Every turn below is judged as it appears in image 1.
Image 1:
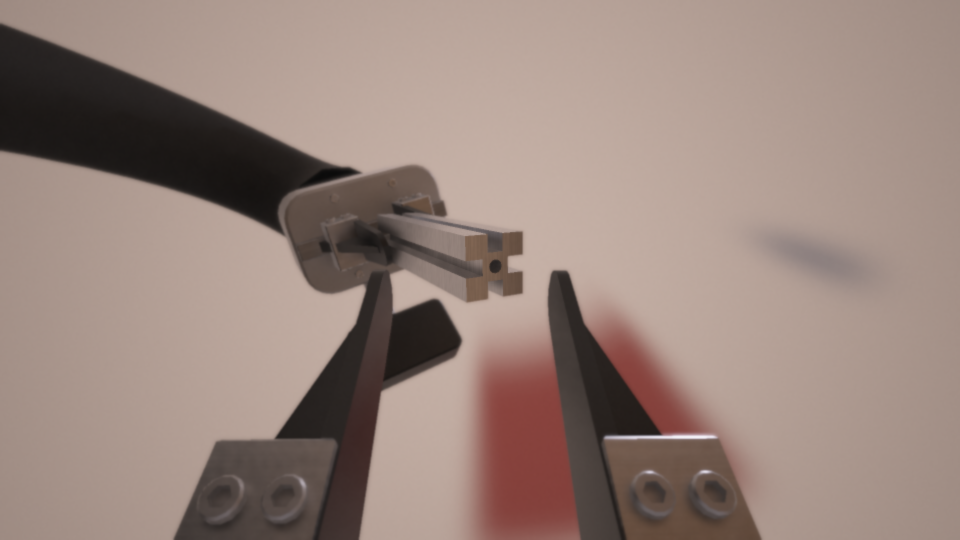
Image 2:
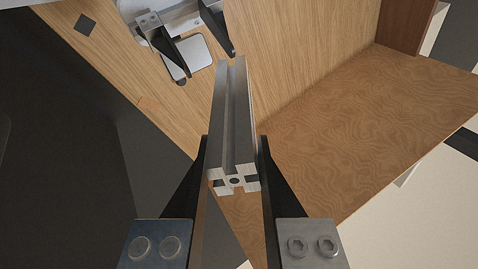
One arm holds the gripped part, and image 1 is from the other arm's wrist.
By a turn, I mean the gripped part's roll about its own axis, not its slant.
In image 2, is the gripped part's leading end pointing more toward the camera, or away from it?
Away
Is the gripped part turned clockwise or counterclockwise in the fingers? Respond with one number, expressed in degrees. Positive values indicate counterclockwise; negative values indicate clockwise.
-13
